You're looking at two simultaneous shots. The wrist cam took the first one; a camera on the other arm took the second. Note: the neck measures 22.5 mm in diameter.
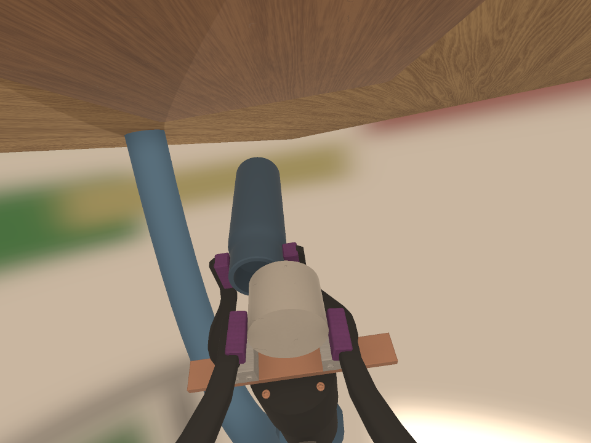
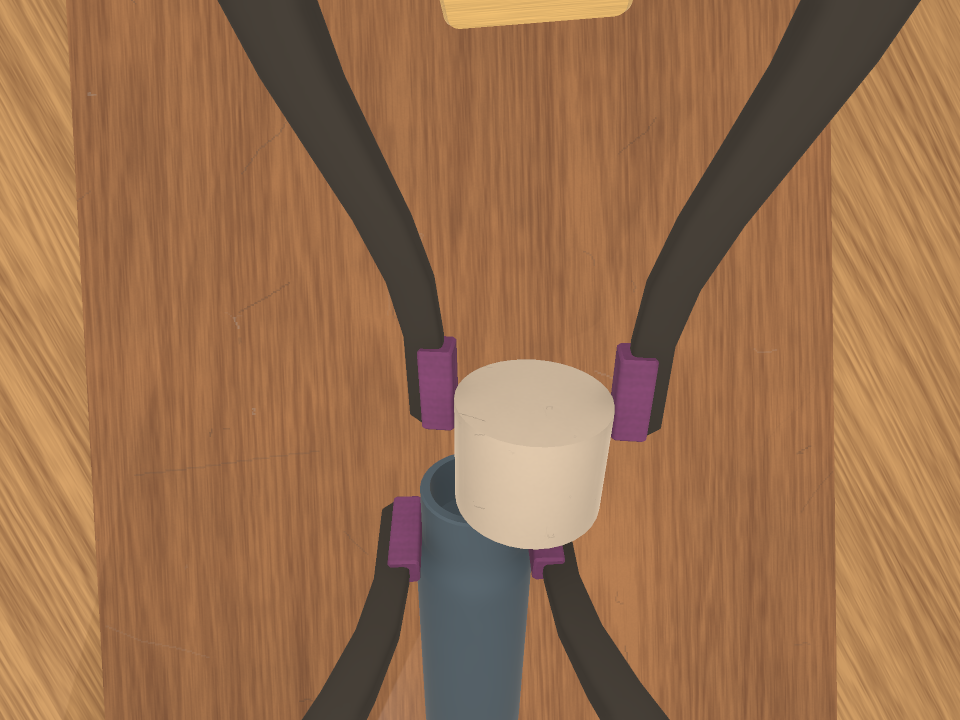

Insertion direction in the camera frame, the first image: [-0.06, -0.59, 0.80]
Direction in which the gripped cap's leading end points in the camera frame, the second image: [0.00, 0.88, 0.48]
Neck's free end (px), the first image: [257, 278]
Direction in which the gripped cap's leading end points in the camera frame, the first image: [-0.06, -0.59, 0.80]
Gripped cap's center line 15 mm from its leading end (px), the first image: [286, 317]
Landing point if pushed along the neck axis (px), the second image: [526, 500]
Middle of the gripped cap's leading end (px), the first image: [284, 285]
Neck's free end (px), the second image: [474, 484]
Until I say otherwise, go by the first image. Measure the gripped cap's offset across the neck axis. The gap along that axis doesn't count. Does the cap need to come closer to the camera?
Yes.
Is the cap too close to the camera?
No.
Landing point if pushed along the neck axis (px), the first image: [284, 282]
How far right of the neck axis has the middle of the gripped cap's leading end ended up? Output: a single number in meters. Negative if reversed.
0.011
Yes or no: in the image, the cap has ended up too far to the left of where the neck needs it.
No
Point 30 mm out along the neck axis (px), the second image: [476, 356]
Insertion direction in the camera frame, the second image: [0.00, 0.88, 0.48]
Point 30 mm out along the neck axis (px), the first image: [256, 346]
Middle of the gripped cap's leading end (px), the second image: [526, 494]
